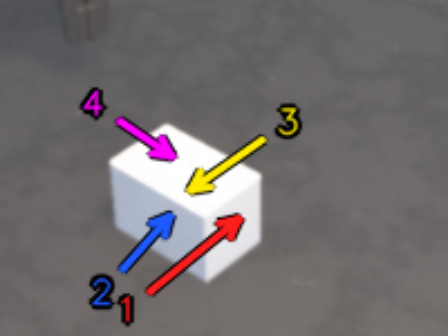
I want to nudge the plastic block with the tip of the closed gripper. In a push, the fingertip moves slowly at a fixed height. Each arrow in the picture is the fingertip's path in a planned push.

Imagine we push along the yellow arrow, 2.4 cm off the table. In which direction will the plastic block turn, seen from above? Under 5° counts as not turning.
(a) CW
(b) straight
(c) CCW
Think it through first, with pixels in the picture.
The push goes from (262, 139) to (190, 189).
In the picture, it goes mostly left.
The center of mass is at (186, 202). Projected to the push's height, it's at (185, 193).
The push's line passes through the center of mass.
Pushing left, through the center of mass, slides it with almost no turn.
Answer: b
